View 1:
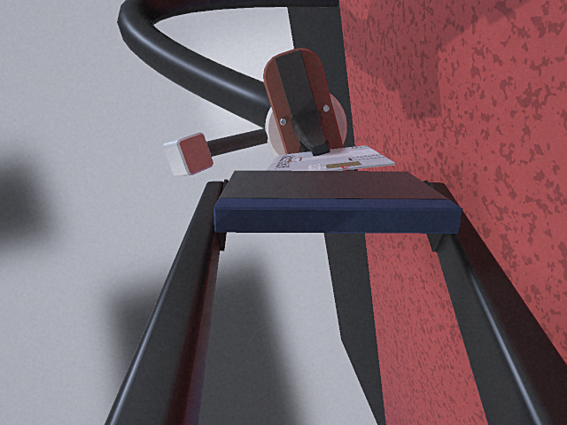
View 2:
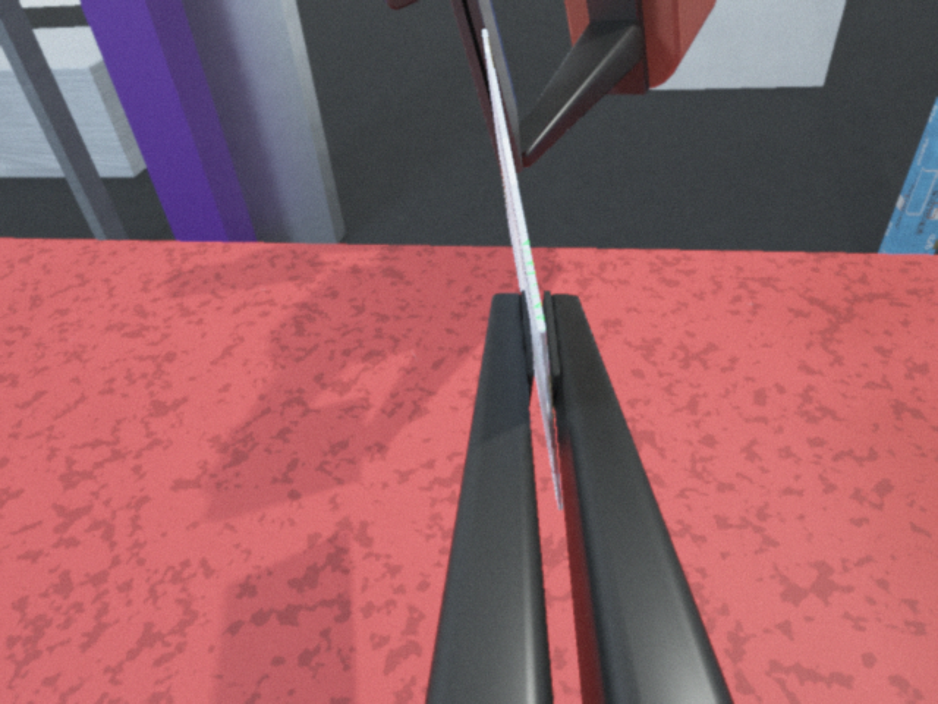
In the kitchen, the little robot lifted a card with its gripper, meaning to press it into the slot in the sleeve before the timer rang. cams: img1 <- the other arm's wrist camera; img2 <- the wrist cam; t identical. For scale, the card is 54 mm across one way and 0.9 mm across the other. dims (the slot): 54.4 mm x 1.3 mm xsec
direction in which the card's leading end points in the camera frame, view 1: [-0.07, 0.24, -0.97]
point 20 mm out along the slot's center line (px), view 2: x=487, y=117
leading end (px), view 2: x=499, y=139
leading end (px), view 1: x=326, y=171
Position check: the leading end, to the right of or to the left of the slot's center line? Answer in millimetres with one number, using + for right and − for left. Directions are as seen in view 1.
5
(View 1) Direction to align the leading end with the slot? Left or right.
left
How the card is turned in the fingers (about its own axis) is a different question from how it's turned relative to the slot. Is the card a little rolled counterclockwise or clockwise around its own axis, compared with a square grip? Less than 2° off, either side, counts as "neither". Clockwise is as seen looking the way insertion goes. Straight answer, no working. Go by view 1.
counterclockwise
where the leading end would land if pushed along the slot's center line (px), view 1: x=334, y=184
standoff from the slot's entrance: 23 mm
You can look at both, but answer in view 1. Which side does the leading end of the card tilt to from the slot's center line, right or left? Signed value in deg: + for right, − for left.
-4.1
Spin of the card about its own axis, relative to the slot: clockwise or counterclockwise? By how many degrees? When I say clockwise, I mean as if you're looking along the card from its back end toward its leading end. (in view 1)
7.4° clockwise
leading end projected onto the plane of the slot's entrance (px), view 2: x=496, y=94
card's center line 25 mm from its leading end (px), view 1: x=324, y=163
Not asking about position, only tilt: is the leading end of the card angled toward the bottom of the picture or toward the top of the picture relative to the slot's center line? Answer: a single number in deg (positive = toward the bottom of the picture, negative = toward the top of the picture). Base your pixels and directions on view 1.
-3.4
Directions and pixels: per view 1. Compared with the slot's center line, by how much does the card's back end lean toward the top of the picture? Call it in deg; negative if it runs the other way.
-3.4
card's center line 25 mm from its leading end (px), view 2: x=510, y=202
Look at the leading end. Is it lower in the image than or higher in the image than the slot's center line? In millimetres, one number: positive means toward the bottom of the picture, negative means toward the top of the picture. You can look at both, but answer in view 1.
2
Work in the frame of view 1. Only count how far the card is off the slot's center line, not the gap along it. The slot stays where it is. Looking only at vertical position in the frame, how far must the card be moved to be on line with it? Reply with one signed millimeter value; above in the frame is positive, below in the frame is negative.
+2 mm
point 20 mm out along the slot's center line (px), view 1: x=316, y=168
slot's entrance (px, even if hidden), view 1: x=320, y=180
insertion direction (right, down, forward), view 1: [0.00, 0.30, -0.95]
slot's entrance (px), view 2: x=486, y=79
